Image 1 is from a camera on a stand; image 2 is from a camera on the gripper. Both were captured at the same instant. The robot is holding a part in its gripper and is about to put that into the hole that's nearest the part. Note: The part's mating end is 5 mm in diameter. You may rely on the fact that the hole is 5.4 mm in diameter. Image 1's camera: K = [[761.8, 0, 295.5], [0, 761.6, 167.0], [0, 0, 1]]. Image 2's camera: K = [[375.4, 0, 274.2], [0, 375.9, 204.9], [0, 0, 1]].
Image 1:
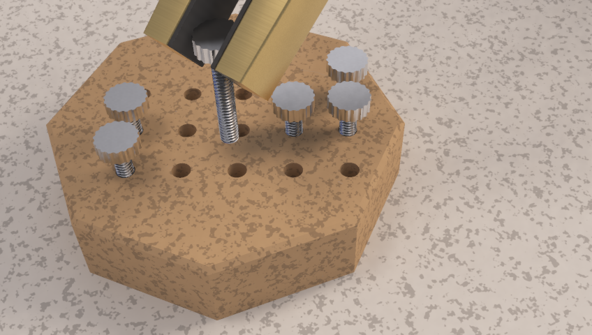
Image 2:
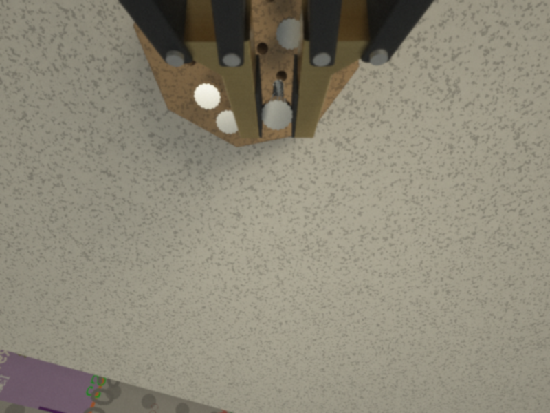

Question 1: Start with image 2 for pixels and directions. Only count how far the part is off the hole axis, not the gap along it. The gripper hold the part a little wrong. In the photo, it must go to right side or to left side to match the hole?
Right side
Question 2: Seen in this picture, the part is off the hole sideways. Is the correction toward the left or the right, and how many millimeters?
Toward the right, 1.2 mm
